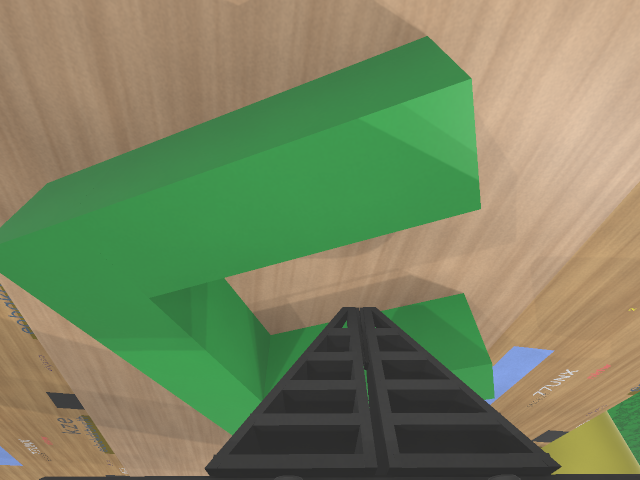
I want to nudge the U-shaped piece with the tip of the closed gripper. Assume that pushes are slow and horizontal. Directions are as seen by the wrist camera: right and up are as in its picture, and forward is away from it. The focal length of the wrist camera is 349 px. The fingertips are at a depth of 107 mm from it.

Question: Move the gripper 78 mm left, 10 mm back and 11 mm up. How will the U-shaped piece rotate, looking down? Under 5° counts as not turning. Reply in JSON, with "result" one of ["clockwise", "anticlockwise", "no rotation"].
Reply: {"result": "anticlockwise"}
